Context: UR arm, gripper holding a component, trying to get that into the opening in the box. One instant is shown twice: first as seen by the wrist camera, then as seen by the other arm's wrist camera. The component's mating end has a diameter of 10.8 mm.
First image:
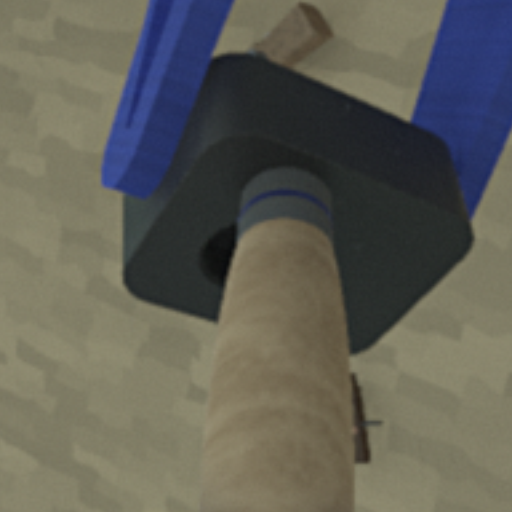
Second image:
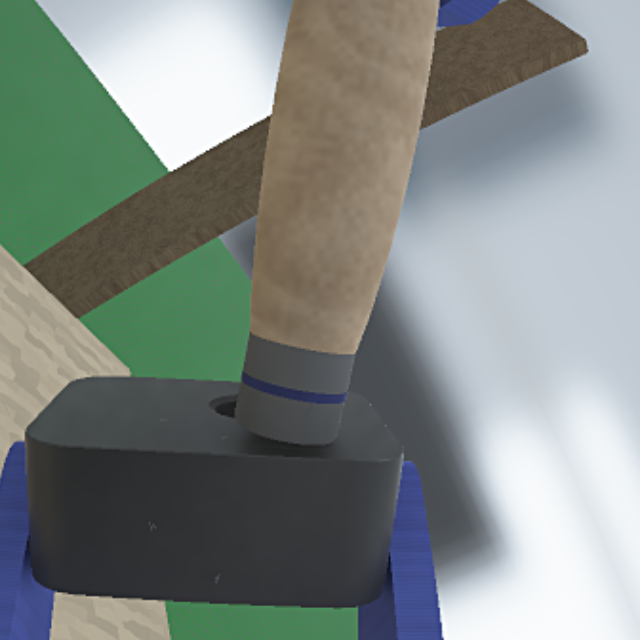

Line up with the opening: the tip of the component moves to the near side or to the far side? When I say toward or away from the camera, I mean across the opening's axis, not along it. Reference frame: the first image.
Far side

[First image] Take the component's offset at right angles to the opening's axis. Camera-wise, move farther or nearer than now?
Farther

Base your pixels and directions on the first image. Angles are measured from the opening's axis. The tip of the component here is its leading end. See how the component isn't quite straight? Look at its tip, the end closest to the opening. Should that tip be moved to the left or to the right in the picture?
Left

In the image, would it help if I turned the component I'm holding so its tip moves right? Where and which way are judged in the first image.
No

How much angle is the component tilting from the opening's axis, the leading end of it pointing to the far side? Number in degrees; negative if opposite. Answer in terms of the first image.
3
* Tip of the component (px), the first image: (286, 200)
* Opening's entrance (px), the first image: (250, 257)
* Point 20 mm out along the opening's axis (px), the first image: (262, 385)
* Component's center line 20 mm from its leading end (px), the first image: (282, 325)
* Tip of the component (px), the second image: (285, 428)
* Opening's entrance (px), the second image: (264, 407)
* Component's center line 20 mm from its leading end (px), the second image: (323, 234)
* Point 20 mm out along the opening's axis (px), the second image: (276, 236)
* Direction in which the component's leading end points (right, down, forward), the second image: [-0.17, 0.94, 0.30]
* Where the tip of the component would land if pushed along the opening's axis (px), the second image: (284, 435)
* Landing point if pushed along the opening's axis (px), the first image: (286, 196)
